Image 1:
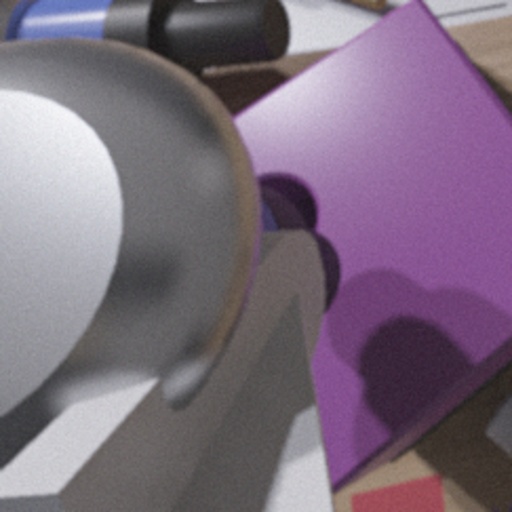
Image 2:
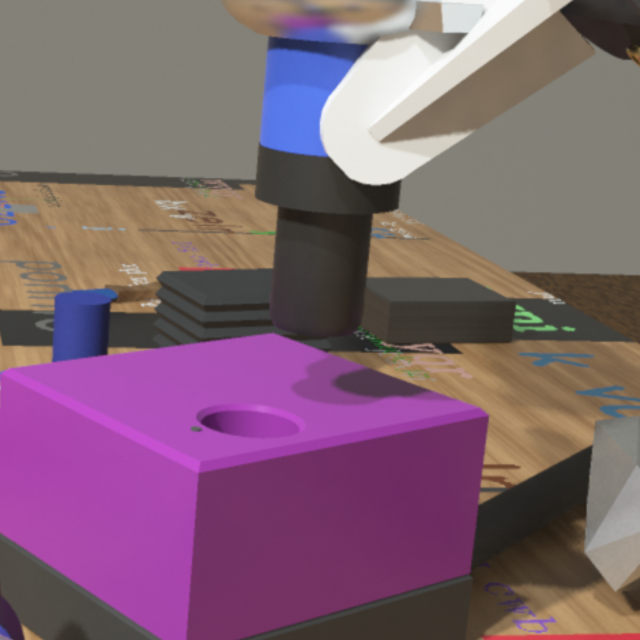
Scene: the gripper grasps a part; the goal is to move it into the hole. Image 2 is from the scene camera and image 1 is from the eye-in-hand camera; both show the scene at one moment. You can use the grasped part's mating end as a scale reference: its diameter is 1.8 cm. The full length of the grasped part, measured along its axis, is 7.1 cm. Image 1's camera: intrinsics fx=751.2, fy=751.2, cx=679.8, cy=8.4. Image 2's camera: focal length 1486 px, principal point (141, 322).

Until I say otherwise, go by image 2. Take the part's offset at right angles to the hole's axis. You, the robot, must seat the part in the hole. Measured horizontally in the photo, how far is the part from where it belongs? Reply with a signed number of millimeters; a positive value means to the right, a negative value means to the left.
+10.5 mm
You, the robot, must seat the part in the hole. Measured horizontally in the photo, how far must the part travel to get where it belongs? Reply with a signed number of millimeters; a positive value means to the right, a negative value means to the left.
-10.5 mm
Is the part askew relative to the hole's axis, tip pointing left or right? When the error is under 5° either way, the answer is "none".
none
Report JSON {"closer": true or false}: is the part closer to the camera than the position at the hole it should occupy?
{"closer": false}
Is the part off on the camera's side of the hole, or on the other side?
the other side
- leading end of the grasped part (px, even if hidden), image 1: (293, 281)
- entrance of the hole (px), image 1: (268, 222)
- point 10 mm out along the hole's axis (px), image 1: (243, 217)
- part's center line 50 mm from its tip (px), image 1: (98, 270)
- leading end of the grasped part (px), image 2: (314, 326)
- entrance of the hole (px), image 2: (250, 420)
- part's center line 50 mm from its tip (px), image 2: (338, 64)
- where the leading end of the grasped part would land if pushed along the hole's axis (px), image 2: (307, 403)
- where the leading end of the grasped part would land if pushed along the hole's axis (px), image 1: (328, 283)
